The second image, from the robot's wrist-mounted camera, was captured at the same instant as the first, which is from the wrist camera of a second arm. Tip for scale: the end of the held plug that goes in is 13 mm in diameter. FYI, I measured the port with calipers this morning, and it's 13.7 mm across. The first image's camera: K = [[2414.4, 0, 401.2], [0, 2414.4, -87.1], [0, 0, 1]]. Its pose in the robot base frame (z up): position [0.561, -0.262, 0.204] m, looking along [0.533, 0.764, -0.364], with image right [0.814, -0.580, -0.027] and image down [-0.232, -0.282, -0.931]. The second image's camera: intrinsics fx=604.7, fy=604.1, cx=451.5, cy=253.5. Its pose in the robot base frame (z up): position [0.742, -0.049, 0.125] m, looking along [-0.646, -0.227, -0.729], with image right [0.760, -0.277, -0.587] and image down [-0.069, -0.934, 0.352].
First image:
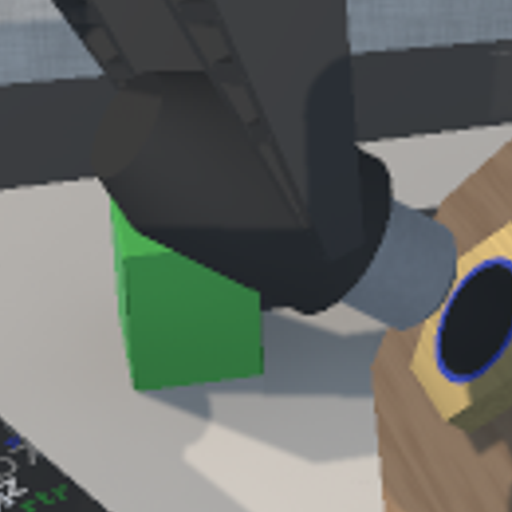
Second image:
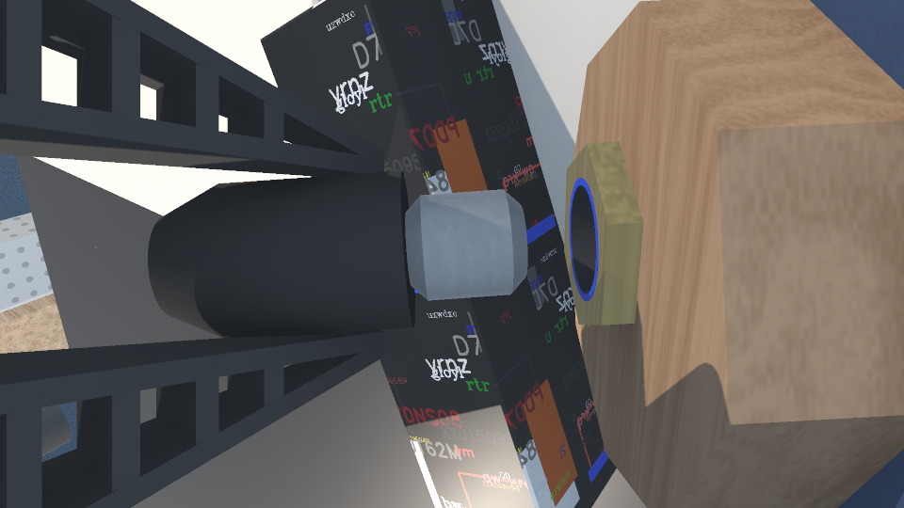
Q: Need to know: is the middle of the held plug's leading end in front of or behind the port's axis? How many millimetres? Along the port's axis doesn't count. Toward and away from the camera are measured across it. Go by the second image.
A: 1.2 mm in front

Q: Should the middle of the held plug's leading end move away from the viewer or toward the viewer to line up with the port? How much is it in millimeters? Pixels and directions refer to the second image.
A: 1.2 mm away

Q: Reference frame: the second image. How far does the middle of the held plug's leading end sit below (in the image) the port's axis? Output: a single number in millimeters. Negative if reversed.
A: -0.2

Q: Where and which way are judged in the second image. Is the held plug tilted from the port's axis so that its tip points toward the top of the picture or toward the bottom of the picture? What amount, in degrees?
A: 1 degree up

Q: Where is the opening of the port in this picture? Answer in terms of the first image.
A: (479, 319)

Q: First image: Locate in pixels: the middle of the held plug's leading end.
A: (430, 283)

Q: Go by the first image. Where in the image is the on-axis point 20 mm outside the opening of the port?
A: (343, 250)

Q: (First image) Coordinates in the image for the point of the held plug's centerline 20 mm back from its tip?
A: (294, 212)

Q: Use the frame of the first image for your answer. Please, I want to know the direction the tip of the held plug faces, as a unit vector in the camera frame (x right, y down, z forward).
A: [0.75, 0.46, 0.47]

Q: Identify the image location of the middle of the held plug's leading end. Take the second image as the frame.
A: (522, 240)

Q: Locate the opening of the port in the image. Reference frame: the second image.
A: (582, 239)

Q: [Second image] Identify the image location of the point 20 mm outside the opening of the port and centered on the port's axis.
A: (423, 248)

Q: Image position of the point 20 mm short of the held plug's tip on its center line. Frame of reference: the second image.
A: (359, 252)

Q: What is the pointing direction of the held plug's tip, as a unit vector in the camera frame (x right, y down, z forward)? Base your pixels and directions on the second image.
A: [1.00, -0.07, 0.01]

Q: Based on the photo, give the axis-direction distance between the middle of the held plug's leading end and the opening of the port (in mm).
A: 7.7

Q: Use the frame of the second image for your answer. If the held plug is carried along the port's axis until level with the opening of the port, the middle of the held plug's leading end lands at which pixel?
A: (584, 237)

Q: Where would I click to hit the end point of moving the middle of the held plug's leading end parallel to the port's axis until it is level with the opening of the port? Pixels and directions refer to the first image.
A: (482, 309)
